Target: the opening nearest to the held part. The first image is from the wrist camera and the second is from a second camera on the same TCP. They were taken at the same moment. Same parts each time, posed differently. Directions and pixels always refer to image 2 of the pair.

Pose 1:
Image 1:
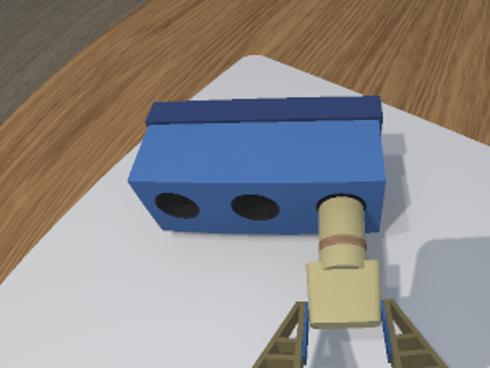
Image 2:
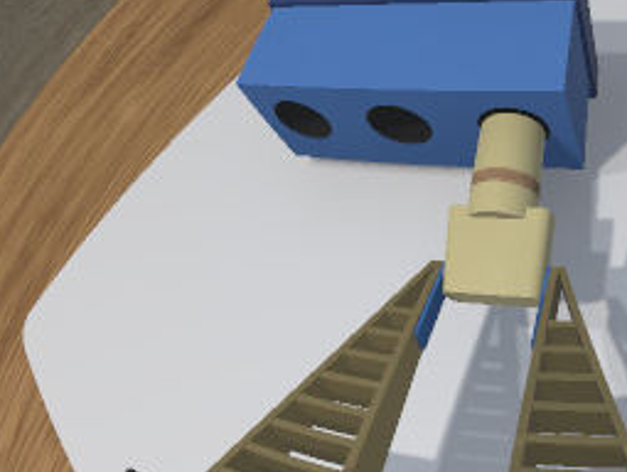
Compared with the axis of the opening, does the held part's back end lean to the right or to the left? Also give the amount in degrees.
0.0°

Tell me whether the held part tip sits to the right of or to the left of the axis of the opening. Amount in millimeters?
0.0 mm

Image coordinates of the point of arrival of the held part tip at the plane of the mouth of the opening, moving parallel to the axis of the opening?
(513, 128)

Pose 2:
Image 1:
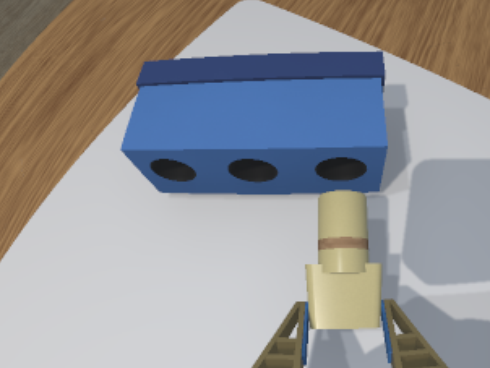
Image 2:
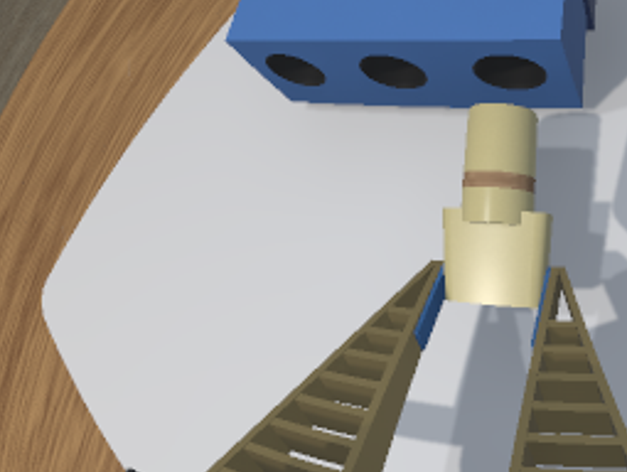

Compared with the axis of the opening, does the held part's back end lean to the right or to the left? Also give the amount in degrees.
right, 1.5°

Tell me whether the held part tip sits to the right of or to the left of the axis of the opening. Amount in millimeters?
left, 0.5 mm

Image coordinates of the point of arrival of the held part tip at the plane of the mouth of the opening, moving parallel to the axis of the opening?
(508, 68)

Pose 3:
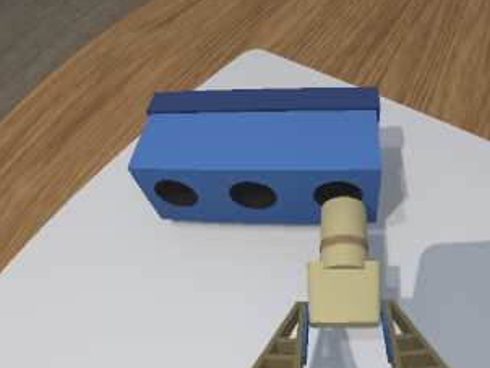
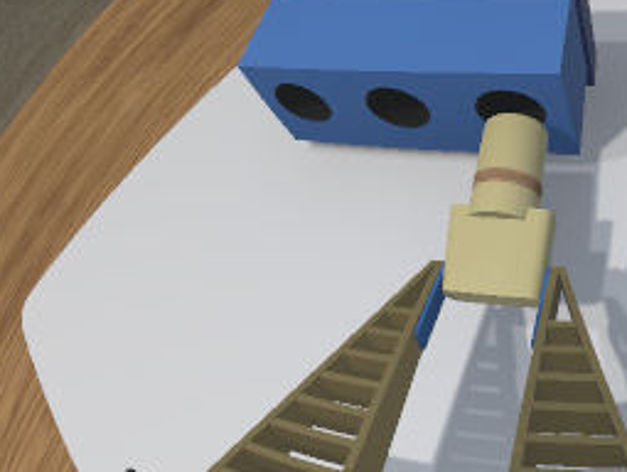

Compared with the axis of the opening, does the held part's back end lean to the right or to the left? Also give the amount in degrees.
left, 0.7°

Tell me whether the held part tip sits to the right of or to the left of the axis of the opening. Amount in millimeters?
right, 2.5 mm

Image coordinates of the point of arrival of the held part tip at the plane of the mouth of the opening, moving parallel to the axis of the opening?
(519, 115)

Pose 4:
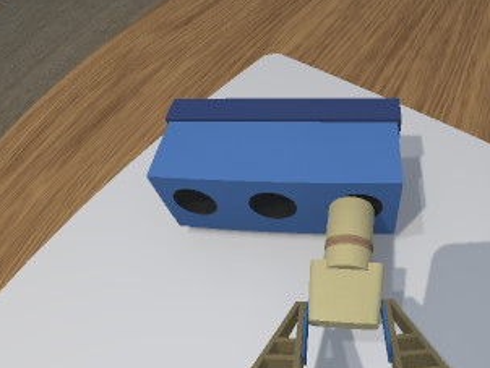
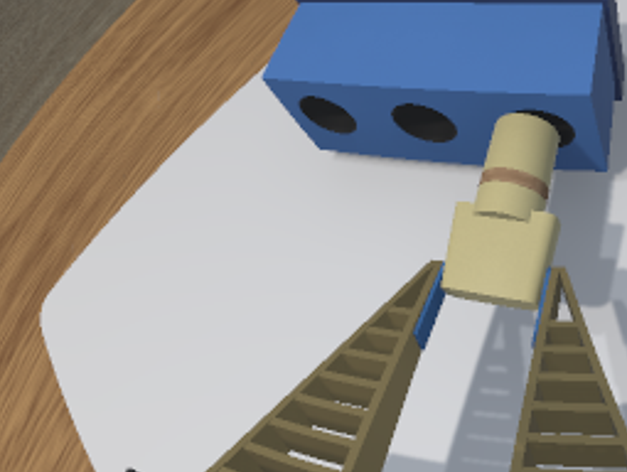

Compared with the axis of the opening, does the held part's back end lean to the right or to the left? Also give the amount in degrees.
left, 2.8°

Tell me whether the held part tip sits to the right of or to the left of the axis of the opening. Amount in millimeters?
left, 2.8 mm

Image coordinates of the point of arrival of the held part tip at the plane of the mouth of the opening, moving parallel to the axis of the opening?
(528, 126)

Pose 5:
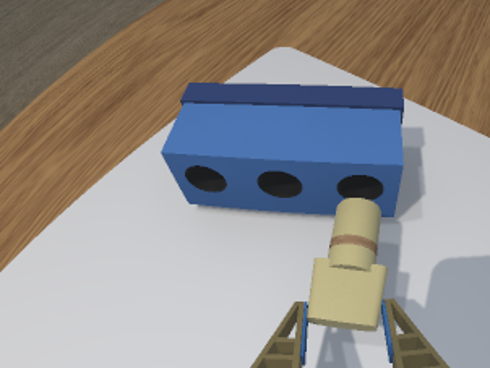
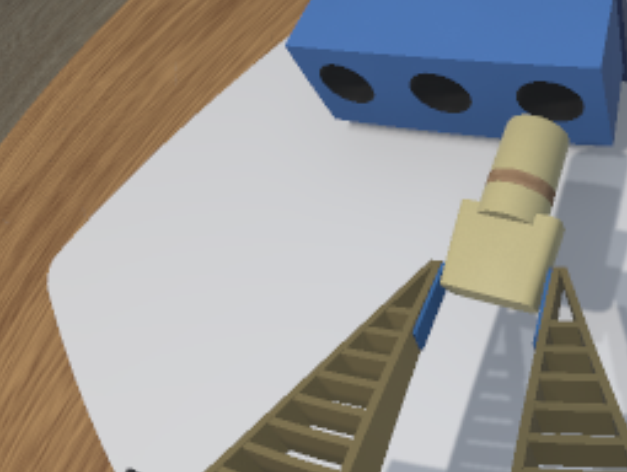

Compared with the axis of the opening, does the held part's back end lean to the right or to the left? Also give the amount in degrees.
left, 5.3°

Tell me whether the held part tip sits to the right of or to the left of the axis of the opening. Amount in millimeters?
left, 1.3 mm

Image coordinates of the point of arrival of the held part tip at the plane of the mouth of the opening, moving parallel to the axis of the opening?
(547, 94)

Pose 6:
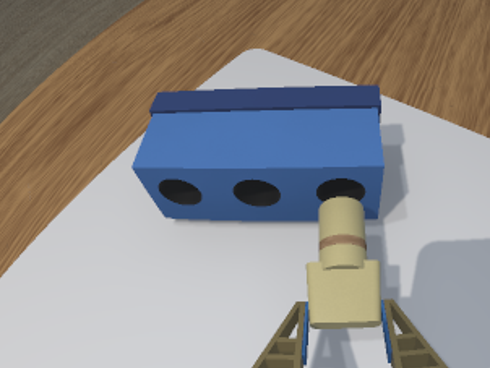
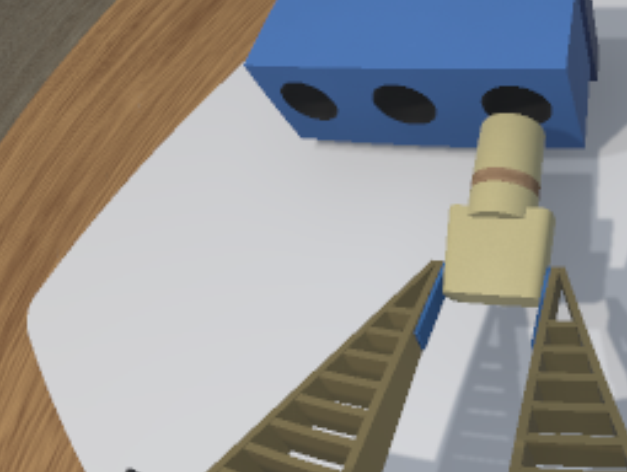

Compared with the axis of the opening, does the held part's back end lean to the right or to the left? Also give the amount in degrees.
left, 0.1°

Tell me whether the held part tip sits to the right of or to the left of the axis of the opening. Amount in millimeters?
right, 0.1 mm

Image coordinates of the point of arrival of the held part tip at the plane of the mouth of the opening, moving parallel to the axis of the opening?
(516, 107)
